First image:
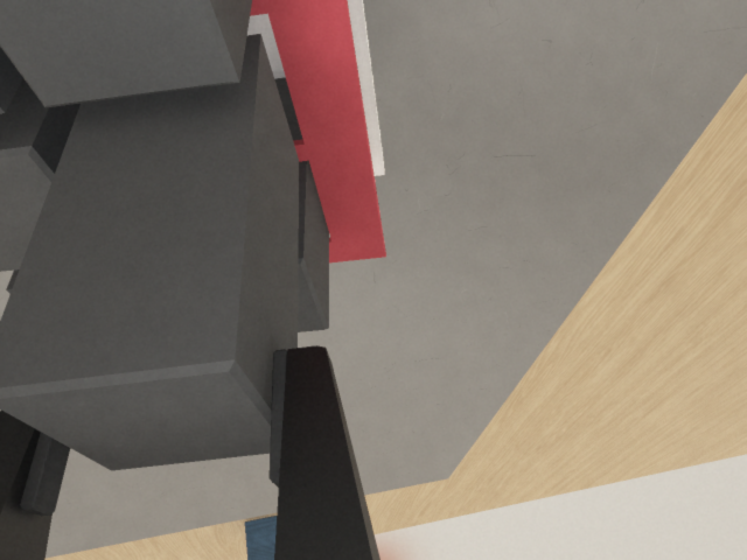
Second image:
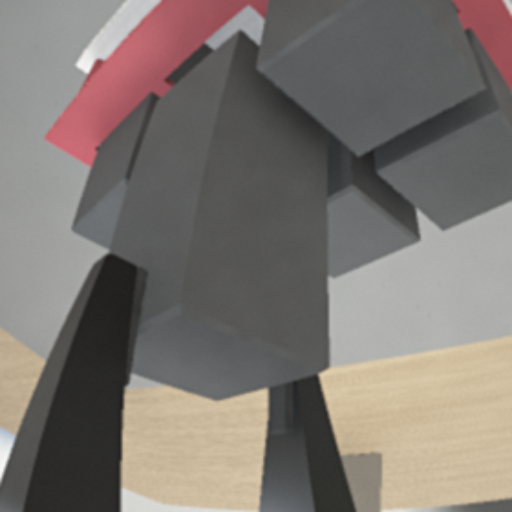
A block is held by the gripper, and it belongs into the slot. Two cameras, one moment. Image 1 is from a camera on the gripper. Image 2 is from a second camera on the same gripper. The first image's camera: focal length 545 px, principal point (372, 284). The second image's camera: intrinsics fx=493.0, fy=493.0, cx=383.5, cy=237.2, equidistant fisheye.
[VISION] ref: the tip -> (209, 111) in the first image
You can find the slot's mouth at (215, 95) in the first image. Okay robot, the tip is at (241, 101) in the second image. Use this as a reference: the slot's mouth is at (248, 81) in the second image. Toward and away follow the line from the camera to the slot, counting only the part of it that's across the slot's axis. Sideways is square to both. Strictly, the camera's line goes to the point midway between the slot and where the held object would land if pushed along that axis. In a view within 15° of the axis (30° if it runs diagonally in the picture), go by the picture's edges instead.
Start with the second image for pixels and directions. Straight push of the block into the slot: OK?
Not yet. Move the block 0.8 mm right and 1.0 mm to the near side. Then push it straight in.
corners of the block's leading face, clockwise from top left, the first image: (106, 59), (257, 36), (294, 154), (170, 172)
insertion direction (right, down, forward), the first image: [-0.04, -0.82, 0.57]
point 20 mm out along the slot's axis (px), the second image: (239, 136)
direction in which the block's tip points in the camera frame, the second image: [-0.07, -0.82, 0.57]
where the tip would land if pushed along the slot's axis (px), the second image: (244, 84)
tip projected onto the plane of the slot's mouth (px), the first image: (213, 90)
